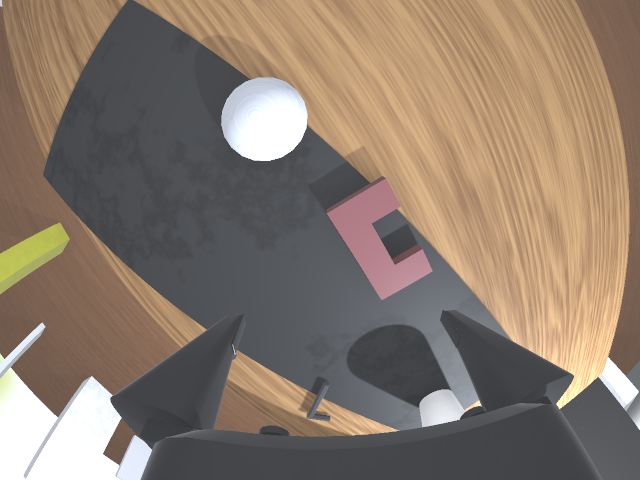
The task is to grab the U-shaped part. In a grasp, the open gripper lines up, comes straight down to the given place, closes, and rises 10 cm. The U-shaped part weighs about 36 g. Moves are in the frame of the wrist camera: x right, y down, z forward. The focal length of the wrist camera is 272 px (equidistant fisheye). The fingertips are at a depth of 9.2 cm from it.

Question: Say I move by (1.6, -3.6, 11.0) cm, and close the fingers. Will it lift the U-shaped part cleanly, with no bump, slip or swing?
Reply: No.

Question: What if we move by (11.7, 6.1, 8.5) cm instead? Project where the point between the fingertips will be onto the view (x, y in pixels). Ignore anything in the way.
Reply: (479, 352)

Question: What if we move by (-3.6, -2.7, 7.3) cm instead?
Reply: (275, 242)

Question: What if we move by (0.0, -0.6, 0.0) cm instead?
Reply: (346, 304)

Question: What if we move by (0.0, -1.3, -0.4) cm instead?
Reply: (348, 285)
